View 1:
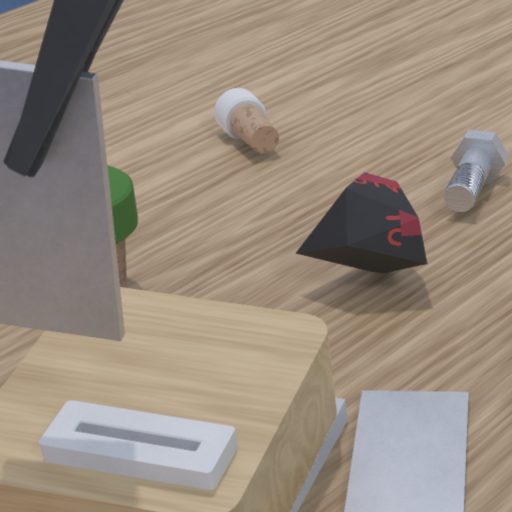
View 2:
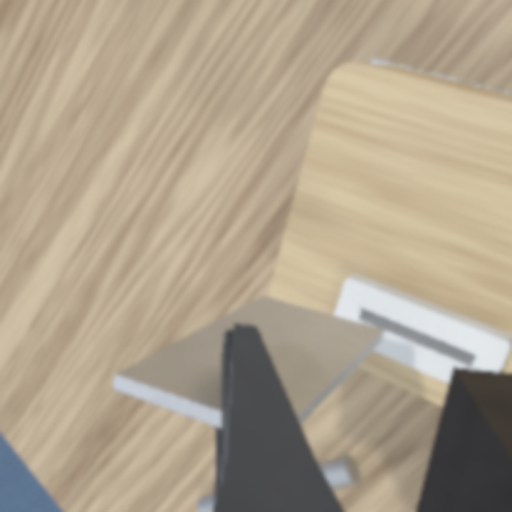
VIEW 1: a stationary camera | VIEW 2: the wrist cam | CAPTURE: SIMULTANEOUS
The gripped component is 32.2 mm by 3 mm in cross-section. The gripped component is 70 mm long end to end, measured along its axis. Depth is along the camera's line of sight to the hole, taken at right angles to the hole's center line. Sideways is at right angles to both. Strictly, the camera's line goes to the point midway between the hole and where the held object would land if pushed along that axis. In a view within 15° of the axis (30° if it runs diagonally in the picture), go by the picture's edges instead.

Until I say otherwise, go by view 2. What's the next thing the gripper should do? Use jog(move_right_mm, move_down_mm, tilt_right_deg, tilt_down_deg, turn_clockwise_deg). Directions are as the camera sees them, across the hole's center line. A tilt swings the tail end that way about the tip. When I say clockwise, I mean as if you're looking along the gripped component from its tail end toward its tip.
jog(16.2, 9.5, -5, 2, 6)
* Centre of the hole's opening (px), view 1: (137,435)
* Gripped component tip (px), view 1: (58,329)
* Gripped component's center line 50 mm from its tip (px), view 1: (33,149)
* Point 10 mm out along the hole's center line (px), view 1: (129,405)
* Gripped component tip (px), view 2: (320,317)
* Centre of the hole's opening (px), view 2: (414,336)
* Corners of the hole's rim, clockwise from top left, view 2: (361,308), (475,355), (471,367), (357,319)
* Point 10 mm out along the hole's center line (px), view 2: (402,346)
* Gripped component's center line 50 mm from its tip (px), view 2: (239,375)
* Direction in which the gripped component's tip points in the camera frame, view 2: [0.46, -0.24, 0.85]
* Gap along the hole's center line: 26.7 mm
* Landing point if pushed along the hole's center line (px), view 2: (359,294)
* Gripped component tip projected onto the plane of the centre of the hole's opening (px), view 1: (80,410)
